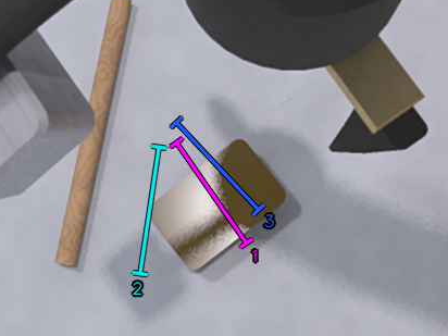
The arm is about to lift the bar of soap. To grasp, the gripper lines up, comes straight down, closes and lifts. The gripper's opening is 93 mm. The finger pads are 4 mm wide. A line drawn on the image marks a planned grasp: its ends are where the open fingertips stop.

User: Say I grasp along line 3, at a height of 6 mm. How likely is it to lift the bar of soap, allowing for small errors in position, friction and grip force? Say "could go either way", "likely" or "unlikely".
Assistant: unlikely
